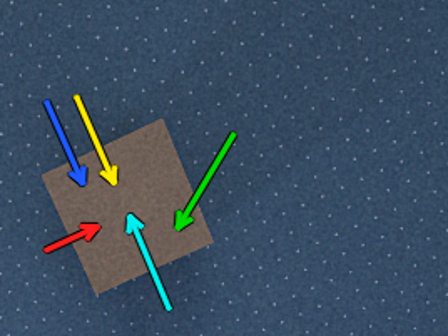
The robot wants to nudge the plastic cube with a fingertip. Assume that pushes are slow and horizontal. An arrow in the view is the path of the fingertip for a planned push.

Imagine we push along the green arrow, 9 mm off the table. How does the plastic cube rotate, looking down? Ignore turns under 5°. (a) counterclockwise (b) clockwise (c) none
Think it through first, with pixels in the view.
The push goes from (233, 134) to (178, 227).
In the view, it goes mostly down.
The center of mass is at (128, 210).
The push's line passes right of the center of mass.
Pushing down, right of the center of mass, turns it clockwise.
Answer: b
